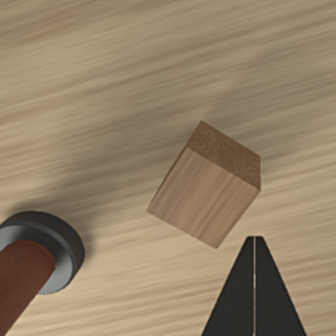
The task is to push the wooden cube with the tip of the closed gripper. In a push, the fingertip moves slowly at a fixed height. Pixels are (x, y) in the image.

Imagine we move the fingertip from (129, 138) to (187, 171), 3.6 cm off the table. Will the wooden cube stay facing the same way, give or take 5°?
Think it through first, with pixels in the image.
In the image, it goes mostly right.
The center of mass is at (208, 180).
The push's line passes through the center of mass.
Pushing right, through the center of mass, slides it with almost no turn.
Answer: Yes.
